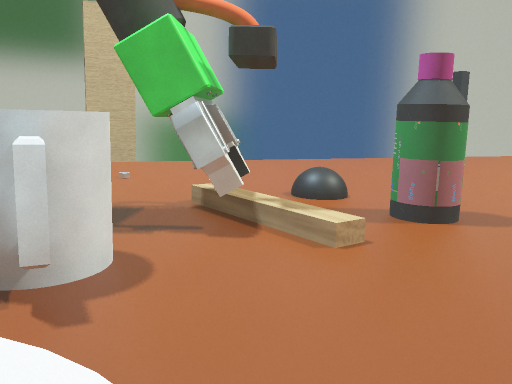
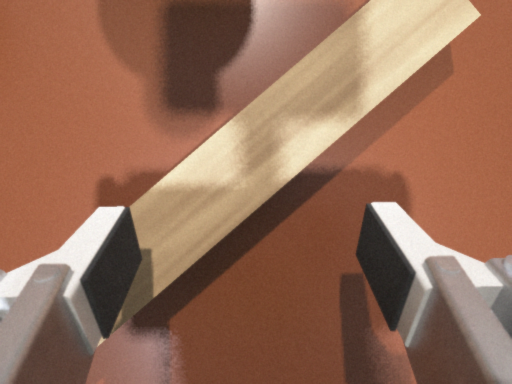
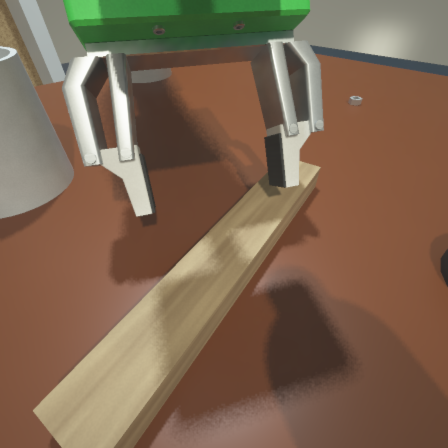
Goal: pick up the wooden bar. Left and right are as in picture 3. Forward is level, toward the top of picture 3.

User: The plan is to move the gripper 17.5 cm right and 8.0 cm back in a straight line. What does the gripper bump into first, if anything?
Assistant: The dome
